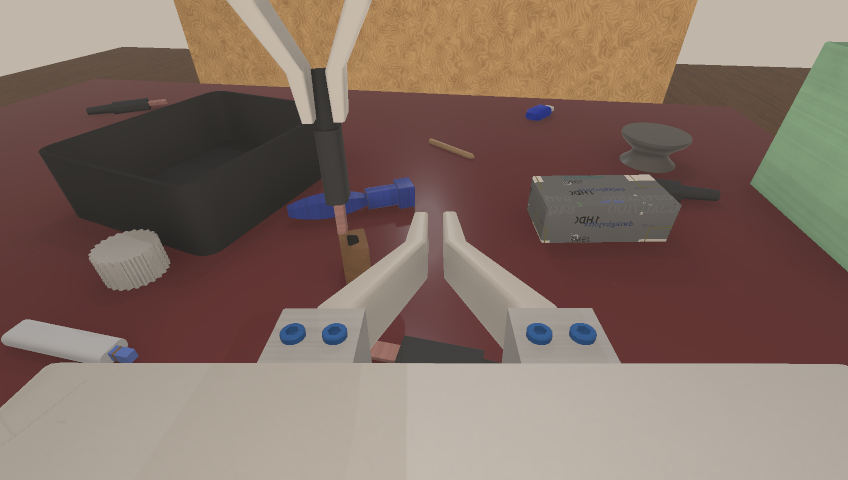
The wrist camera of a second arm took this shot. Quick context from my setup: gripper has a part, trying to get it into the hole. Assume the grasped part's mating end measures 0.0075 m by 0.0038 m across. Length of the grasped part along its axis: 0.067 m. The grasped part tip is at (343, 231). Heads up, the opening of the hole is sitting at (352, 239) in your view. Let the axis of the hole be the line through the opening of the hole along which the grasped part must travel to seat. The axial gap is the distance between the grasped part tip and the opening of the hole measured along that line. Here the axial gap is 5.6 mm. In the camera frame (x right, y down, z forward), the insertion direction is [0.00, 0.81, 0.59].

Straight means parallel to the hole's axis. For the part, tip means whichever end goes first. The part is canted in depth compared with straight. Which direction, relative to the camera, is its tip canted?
Toward the camera
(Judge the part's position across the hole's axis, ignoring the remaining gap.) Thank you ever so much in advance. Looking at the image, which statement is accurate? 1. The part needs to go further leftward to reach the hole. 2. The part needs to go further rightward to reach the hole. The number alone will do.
2
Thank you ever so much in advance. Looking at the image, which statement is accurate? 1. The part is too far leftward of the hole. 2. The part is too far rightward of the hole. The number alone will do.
1
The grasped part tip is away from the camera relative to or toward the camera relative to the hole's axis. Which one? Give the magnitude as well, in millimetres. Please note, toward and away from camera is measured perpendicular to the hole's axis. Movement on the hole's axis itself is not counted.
Toward, 0.2 mm
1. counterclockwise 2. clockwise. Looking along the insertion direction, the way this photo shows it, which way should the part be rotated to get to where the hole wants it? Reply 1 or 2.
1
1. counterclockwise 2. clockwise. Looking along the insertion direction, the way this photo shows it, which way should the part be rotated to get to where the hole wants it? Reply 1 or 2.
1
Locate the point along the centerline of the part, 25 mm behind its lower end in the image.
(335, 178)
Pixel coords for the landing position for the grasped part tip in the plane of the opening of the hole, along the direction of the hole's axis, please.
(344, 241)
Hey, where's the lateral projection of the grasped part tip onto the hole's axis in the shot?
(351, 229)
